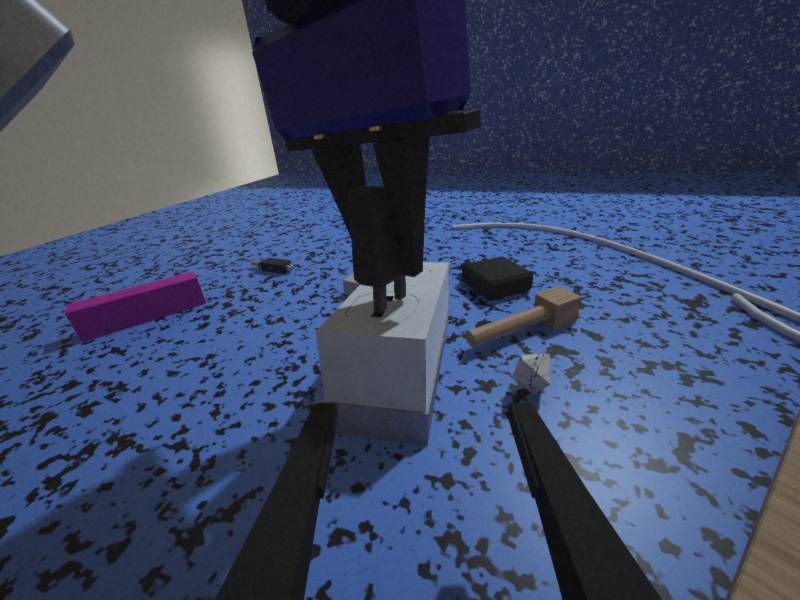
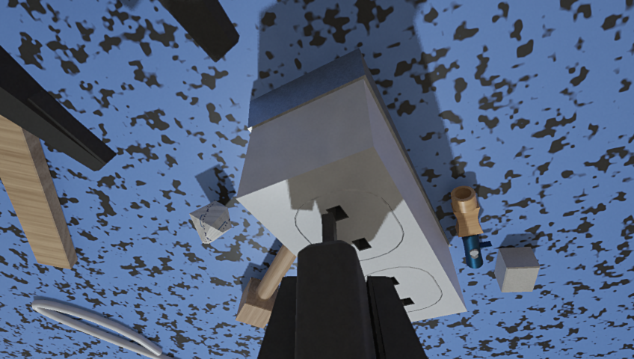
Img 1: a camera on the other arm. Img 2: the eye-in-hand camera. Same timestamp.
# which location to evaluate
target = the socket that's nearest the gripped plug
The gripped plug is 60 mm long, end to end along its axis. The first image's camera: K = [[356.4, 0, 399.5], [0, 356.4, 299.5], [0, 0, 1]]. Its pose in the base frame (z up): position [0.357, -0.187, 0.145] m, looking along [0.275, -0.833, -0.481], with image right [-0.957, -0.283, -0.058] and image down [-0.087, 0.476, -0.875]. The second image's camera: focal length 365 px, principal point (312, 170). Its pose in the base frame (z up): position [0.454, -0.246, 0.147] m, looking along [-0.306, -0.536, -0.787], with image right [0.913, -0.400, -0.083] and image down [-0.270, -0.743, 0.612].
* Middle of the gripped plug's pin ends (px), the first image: (390, 304)
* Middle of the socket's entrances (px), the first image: (383, 305)
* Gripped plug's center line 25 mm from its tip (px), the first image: (389, 257)
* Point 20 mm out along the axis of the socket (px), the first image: (381, 270)
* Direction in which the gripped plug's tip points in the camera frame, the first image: [0.02, 0.95, 0.31]
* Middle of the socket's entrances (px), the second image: (350, 229)
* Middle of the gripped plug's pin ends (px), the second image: (335, 234)
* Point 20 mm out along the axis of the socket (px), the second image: (353, 277)
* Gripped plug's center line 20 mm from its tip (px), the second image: (338, 284)
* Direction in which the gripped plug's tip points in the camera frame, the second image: [-0.01, -0.73, 0.68]
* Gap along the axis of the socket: 2 mm
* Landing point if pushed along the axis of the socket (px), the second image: (334, 229)
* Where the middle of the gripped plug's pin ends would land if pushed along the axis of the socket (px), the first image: (391, 308)
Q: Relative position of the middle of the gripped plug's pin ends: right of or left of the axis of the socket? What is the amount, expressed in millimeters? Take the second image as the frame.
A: Left, 6 mm
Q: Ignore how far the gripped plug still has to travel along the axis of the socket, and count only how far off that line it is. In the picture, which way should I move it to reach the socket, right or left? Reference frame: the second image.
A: right
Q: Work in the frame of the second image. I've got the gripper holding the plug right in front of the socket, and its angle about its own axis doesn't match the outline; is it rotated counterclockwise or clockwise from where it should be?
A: It's rotated 15° clockwise from where it should be.
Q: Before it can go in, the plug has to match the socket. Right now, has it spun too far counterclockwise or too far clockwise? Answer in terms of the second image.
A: clockwise
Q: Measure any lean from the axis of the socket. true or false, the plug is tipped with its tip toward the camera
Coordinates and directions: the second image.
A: true
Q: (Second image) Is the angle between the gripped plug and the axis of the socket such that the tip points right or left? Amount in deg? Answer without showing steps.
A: Left, 1 deg
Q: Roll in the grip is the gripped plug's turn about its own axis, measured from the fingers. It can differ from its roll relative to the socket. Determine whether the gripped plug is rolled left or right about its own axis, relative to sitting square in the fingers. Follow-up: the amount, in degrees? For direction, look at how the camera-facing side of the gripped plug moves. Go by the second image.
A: Left, 14 deg
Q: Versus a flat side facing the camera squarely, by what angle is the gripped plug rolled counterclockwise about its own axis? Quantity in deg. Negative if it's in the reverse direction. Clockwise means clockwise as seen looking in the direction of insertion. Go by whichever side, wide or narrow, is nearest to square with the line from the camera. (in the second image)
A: 10
